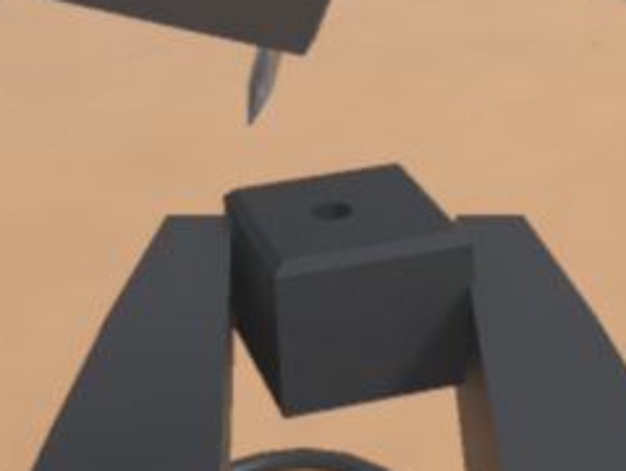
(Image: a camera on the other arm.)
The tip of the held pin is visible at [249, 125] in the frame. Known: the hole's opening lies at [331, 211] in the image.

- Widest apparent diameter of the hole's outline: 44 px
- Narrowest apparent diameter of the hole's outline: 18 px
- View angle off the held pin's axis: 80 degrees
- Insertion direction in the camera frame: [0.06, 0.93, 0.36]
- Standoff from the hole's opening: 11 mm
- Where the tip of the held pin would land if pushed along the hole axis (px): [256, 231]
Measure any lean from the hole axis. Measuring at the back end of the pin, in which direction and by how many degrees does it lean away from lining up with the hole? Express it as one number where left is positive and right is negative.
-18°
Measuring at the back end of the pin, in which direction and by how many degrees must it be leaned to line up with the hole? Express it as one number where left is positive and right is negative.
+18°
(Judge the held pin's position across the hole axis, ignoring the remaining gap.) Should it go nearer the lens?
No
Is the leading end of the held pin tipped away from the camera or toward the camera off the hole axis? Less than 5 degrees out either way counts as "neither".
Toward
